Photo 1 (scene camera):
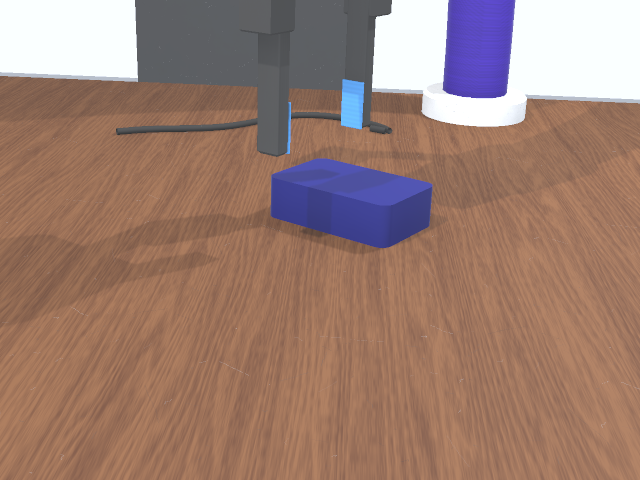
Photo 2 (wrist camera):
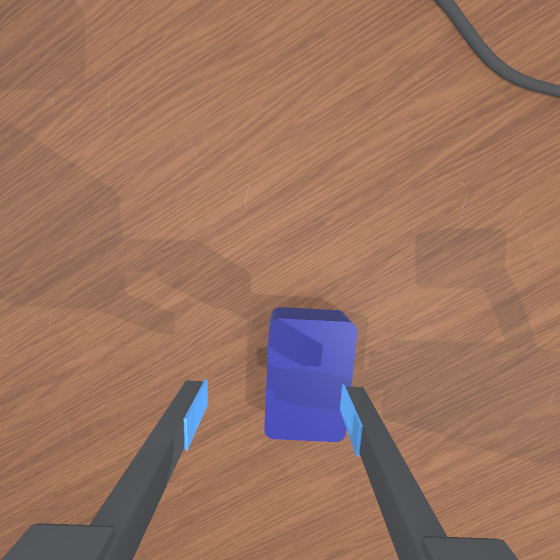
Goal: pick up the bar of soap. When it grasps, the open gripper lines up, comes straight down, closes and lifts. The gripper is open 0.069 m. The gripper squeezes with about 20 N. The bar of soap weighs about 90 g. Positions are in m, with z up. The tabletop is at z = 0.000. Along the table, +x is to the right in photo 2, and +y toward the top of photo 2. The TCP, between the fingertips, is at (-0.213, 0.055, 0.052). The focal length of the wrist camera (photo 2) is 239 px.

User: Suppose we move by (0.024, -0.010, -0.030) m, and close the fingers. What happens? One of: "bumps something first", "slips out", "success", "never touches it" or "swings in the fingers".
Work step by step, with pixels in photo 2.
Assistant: Open fingertips: (259, 376) and (365, 380)
Their height above the table: 0.022 m
Way in: clear.
The fingers overlap it by 0.003 m from their tips.
Width at the pads: 0.053 m
Once gripped, the pads press on it head-on.
Weight: about 90 g
Center of mass: (306, 372), 0.001 m horizontally from the middle of where it's gripped
The pads can hold that.
Answer: success
